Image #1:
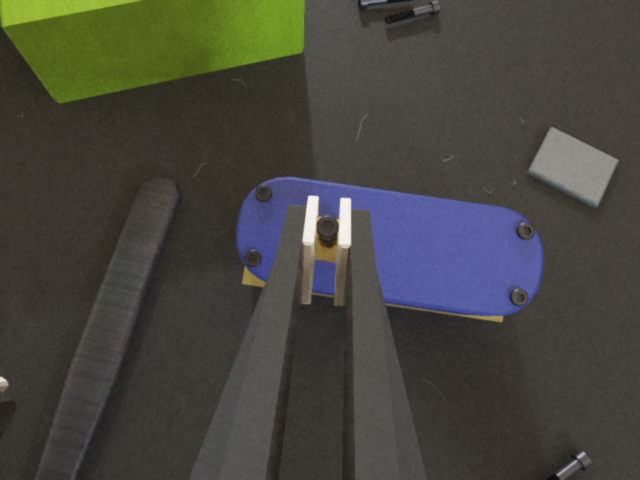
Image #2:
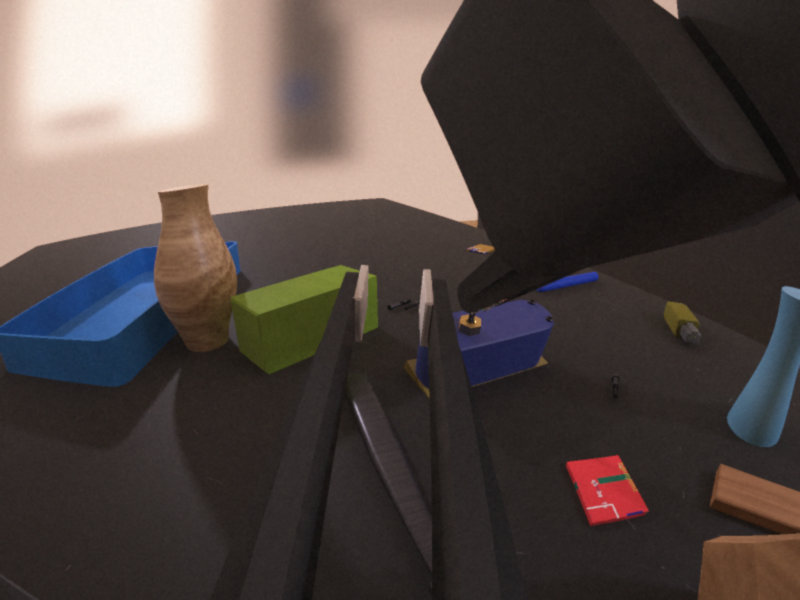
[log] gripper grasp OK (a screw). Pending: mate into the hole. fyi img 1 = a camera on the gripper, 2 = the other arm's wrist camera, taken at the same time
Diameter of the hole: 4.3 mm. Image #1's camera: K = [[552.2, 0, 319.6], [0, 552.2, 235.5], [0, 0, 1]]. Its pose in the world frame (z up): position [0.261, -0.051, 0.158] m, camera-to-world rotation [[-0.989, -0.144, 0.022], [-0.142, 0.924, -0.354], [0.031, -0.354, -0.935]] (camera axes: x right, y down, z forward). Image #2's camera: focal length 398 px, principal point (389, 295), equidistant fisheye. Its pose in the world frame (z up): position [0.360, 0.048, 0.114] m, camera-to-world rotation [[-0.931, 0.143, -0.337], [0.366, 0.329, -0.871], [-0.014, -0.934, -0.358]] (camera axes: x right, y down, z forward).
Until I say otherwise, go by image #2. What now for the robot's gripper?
It's lined up and straight, so slide it straight in.
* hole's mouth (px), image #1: (328, 238)
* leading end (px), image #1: (327, 238)
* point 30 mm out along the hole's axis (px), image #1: (329, 219)
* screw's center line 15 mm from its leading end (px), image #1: (327, 230)
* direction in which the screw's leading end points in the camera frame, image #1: [0.01, 0.13, 0.99]
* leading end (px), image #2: (470, 320)
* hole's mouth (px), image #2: (470, 321)
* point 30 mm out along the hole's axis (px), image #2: (483, 266)
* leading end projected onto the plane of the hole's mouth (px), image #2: (470, 321)
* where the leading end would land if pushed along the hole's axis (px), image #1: (327, 238)
